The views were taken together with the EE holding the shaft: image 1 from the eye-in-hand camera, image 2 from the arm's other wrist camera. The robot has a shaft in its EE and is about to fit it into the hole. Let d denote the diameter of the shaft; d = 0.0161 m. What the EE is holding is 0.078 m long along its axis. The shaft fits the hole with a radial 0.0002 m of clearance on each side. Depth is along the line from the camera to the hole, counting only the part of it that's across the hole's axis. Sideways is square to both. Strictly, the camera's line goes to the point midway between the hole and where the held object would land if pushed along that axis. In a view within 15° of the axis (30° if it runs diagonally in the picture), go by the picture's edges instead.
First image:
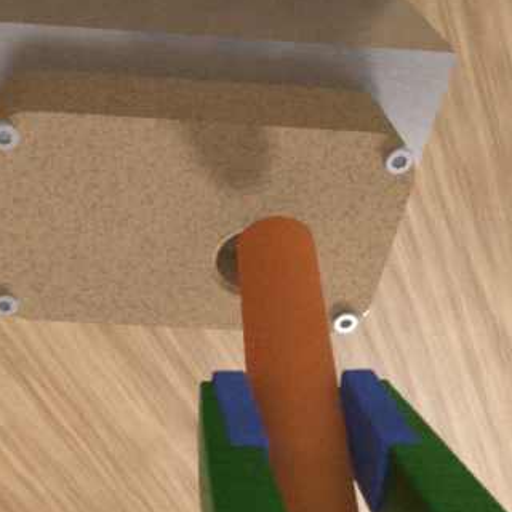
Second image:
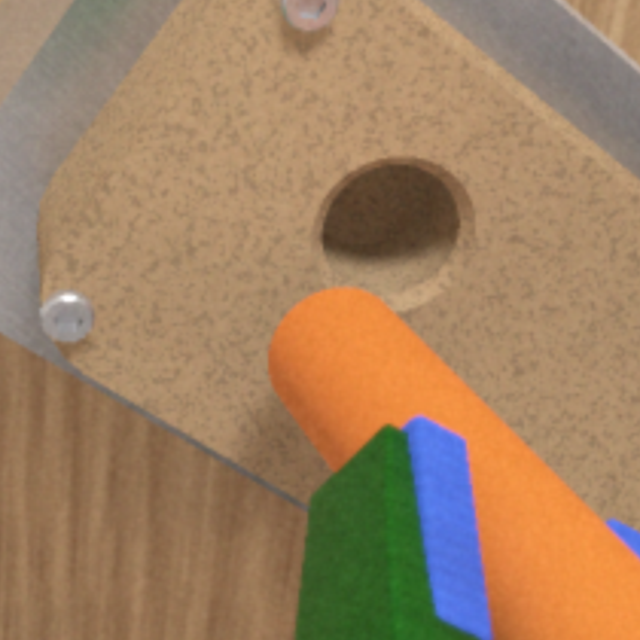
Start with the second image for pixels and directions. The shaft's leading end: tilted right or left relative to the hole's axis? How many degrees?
left, 10 degrees
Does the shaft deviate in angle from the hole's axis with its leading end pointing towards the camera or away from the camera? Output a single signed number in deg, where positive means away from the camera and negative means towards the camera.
1
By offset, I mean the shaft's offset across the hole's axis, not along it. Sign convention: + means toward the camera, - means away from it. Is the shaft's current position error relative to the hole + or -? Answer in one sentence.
The error is -.
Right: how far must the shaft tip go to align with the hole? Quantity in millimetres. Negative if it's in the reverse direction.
12.0
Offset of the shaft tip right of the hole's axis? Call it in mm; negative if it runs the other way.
-12.0
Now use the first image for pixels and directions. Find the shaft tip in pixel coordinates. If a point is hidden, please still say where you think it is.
(274, 237)
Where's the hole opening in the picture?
(252, 263)
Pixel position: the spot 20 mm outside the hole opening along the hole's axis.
(266, 318)
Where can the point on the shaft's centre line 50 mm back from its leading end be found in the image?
(297, 437)
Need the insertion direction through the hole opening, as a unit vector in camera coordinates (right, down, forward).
[-0.01, -0.60, 0.80]
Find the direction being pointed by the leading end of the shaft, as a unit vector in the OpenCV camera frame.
[0.07, -0.71, 0.70]
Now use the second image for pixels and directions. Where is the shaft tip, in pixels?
(329, 347)
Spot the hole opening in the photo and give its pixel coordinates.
(393, 236)
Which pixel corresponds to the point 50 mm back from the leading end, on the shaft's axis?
(514, 564)
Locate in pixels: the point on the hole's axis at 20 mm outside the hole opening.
(434, 314)
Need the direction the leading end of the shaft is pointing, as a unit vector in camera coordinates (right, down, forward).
[-0.30, -0.46, 0.84]
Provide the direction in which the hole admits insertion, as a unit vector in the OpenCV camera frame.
[-0.16, -0.54, 0.82]
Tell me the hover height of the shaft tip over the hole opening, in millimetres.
8.4 mm
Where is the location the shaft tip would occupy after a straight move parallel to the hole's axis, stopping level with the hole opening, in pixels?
(317, 314)
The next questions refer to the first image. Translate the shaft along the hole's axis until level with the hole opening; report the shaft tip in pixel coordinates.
(267, 216)
